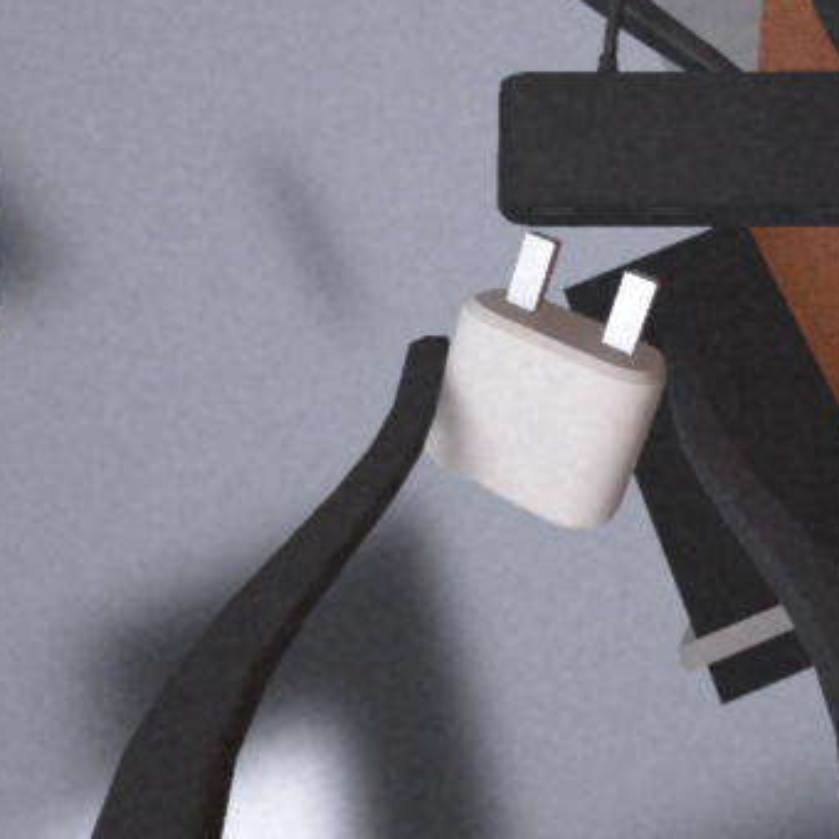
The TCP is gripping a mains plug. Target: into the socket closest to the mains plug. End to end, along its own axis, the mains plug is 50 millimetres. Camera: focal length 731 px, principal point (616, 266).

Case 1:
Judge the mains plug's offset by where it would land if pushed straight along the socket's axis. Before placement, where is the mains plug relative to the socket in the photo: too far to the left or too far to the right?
It's too far to the left.
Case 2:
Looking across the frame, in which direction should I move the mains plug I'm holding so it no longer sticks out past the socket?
To the right.
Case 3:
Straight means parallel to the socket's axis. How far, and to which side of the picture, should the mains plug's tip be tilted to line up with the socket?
18° to the left
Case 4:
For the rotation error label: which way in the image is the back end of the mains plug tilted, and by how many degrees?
Left, 18°
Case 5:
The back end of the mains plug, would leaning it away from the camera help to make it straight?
No
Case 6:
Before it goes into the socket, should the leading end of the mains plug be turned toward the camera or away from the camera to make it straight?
away
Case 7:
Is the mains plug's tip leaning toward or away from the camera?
It's leaning toward the camera.
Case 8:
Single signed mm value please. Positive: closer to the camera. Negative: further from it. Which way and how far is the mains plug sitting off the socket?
-10
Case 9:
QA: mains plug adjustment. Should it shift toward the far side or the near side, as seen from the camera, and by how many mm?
Near side, 10 mm
